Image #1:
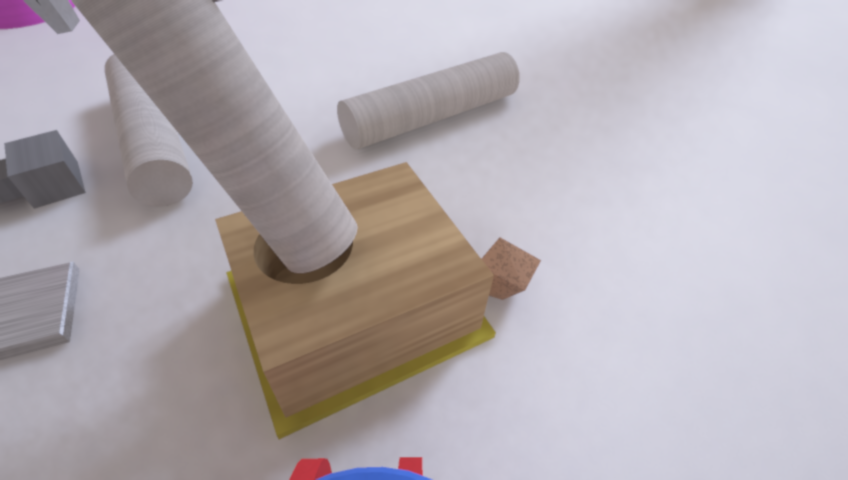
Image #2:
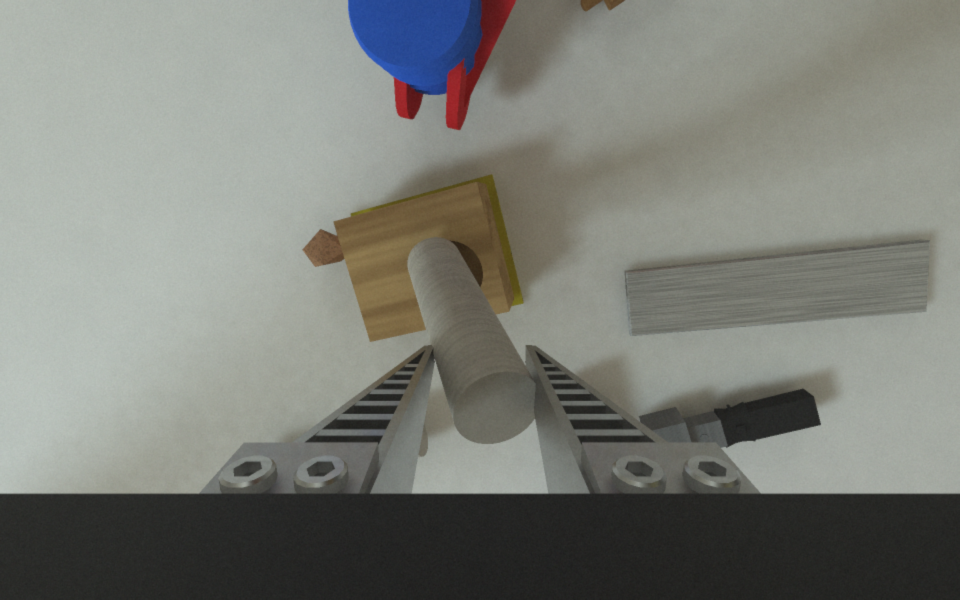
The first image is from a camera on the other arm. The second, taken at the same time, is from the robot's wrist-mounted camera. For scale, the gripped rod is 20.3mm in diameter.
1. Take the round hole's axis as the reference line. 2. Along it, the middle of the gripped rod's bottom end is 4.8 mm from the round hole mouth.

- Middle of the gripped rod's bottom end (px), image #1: (321, 243)
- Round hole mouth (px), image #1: (303, 244)
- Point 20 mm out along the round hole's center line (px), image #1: (290, 187)
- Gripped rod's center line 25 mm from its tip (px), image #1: (262, 161)
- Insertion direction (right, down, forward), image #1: [-0.04, 0.66, 0.75]
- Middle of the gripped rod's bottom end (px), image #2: (434, 262)
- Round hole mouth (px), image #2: (449, 274)
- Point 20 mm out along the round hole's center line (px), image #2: (437, 283)
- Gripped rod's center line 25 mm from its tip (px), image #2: (447, 292)
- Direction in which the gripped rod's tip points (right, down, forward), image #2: [-0.25, -0.45, 0.85]
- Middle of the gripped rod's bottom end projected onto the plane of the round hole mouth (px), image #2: (437, 261)
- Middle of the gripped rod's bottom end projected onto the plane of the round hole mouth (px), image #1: (323, 255)
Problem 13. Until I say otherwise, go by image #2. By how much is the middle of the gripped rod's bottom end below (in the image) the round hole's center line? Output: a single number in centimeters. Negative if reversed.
-0.5
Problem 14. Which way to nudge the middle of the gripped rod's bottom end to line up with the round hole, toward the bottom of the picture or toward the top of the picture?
Down
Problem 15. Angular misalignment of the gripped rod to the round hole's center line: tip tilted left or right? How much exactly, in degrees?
23 degrees left
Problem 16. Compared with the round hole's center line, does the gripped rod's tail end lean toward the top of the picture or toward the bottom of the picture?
Down
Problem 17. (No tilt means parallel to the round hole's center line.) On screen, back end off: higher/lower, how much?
Lower, 15°
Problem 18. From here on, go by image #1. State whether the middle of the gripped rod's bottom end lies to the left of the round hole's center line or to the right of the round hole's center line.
Right
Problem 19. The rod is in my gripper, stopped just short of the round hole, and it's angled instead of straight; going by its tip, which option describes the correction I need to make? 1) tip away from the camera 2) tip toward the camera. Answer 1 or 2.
1
